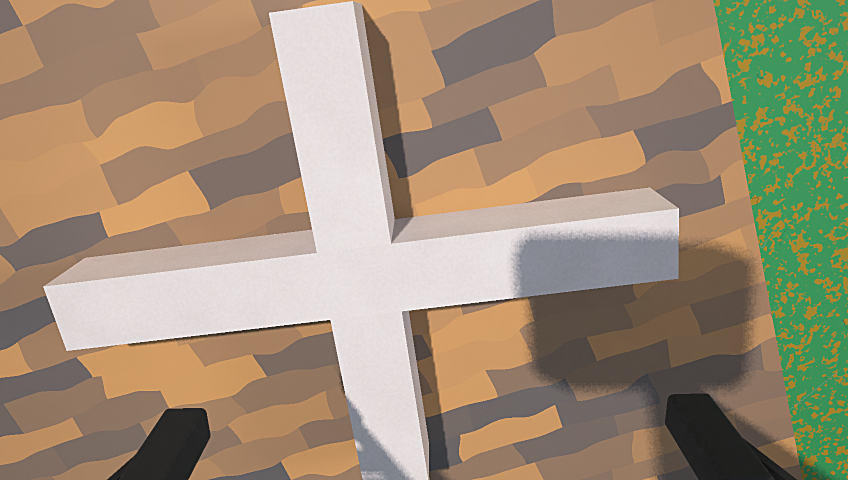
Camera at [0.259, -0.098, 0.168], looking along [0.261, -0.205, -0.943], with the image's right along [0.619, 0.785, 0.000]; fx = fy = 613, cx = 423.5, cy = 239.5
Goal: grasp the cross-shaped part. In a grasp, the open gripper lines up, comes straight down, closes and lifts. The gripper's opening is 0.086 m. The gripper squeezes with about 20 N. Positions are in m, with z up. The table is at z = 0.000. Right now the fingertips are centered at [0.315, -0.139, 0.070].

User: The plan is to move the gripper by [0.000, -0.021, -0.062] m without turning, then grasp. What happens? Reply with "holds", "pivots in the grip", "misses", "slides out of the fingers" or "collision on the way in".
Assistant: holds

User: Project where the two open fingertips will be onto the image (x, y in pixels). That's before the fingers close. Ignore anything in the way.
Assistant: [228, 328] and [523, 319]

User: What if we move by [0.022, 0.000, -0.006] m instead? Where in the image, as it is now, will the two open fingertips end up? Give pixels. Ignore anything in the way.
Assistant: [293, 475] and [709, 463]

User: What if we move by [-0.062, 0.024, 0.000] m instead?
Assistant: [33, 76] and [590, 56]

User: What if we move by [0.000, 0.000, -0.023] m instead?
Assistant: [242, 360] and [627, 348]

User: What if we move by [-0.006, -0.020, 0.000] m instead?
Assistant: [113, 455] and [559, 443]
